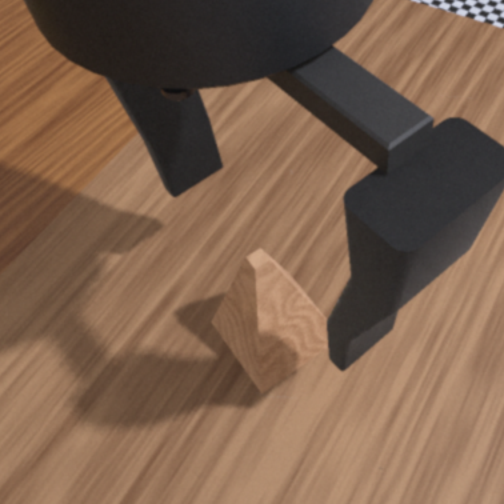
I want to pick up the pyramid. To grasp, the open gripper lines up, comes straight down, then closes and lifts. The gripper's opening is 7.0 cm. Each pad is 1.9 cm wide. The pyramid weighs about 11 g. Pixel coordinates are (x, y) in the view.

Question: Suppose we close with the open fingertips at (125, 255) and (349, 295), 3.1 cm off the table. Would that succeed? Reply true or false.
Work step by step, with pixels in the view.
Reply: Way in: clear.
The fingers overlap it by 1.4 cm from their tips.
Width at the pads: 1.8 cm
Once gripped, the pads press on it about 25° from head-on.
Weight: about 11 g
Center of mass: (271, 311), 0.0 cm horizontally from the middle of where it's gripped
The pads can hold that.
Answer: true
